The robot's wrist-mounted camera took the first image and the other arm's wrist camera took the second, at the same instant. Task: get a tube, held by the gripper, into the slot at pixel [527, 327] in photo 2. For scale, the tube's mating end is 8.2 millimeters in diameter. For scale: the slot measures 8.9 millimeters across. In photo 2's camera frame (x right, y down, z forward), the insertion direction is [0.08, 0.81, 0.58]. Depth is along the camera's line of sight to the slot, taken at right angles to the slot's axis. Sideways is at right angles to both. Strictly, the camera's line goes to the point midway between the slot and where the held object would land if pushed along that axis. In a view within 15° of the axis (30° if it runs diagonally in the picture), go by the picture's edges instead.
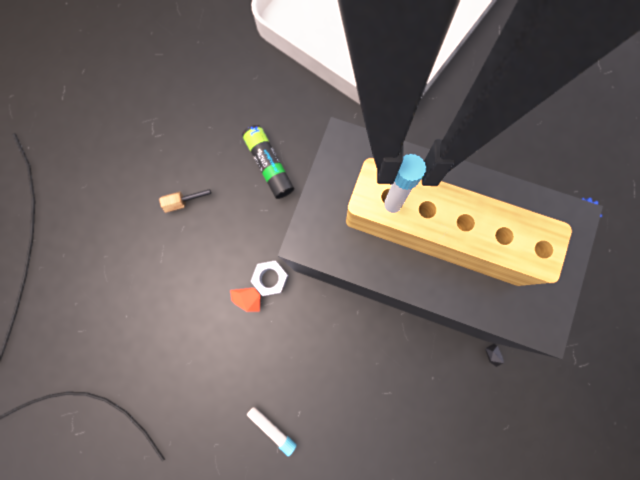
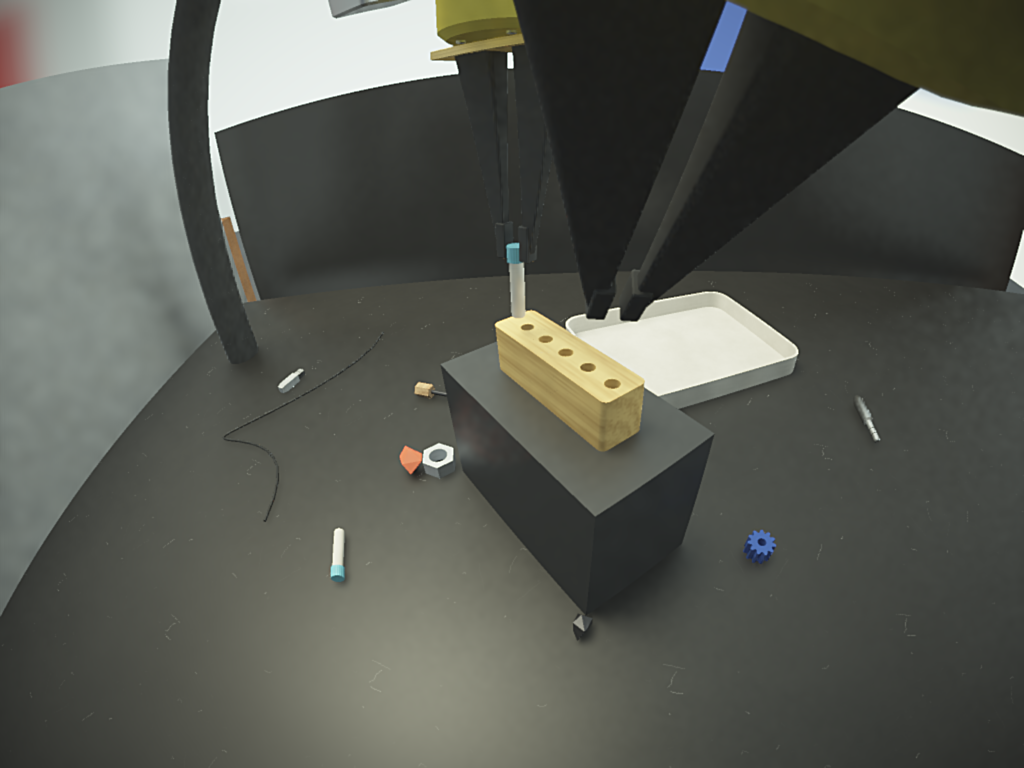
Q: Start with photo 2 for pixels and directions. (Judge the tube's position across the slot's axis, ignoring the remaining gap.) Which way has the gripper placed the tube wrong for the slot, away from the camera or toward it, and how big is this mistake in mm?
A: Toward the camera, 5 mm.
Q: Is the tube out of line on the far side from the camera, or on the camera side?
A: On the camera side, 5 mm.
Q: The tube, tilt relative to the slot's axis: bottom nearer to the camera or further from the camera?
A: Nearer
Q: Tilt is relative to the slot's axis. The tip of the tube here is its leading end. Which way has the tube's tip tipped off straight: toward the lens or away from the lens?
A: Toward the lens, by 3°.
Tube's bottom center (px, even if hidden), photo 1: (392, 205)
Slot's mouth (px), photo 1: (390, 196)
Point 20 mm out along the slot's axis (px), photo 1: (396, 184)
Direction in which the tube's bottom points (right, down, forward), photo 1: [0.03, 0.22, 0.98]
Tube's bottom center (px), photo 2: (518, 316)
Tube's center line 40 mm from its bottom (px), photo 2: (516, 253)
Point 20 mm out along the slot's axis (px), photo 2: (525, 298)
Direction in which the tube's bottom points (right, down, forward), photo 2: [0.04, 0.84, 0.55]
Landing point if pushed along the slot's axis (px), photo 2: (520, 331)
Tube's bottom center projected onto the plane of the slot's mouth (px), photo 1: (389, 210)
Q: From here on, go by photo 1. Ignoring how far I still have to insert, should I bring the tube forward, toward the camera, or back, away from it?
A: I should bring it back.
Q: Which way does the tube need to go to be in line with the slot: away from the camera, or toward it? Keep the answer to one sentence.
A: It needs to go away from the camera.
